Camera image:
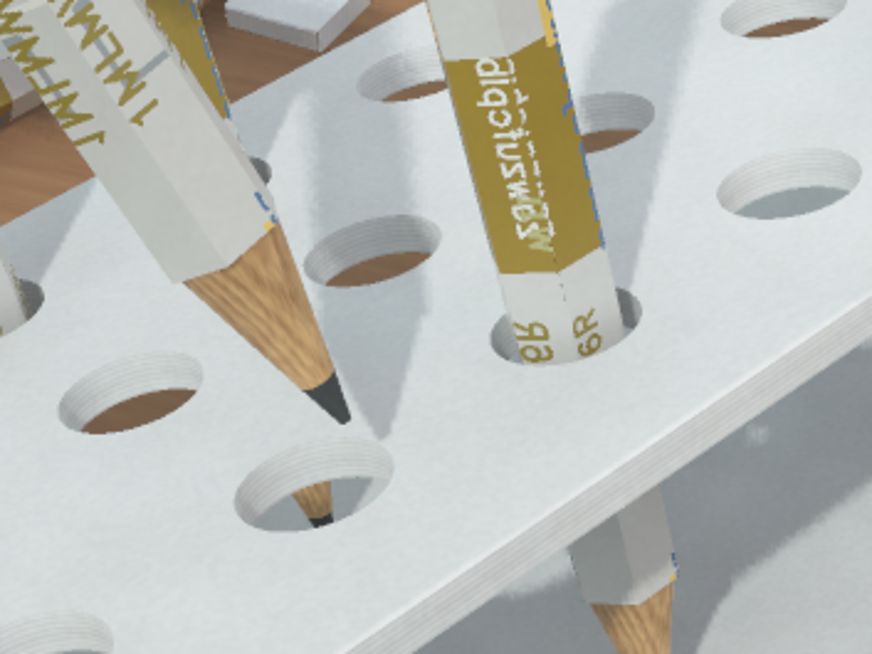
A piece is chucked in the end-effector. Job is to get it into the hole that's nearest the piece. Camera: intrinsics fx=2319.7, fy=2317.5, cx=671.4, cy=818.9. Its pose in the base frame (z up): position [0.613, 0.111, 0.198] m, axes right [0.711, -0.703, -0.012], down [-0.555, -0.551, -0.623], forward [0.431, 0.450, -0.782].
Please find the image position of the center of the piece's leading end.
(345, 420)
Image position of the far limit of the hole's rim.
(301, 444)
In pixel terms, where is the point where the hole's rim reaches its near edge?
(327, 524)
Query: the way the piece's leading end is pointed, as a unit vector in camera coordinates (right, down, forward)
[0.44, 0.67, 0.59]
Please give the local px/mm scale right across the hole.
12.2
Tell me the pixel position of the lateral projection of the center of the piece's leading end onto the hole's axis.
(292, 419)
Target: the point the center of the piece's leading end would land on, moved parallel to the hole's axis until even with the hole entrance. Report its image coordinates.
(366, 485)
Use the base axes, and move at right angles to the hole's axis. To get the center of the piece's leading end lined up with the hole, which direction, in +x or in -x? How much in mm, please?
-x, 2.3 mm
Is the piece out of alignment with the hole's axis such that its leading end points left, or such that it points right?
Right
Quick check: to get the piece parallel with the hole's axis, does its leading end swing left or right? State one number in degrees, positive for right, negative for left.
-15
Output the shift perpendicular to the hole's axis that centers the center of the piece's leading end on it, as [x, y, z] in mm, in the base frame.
[-2.3, 4.2, -1.1]
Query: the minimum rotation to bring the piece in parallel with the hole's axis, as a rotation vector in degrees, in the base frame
[11, 11, -3]
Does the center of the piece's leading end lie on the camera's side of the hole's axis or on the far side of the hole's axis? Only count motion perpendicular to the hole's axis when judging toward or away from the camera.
Camera's side
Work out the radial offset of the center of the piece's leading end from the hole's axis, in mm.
4.9 mm
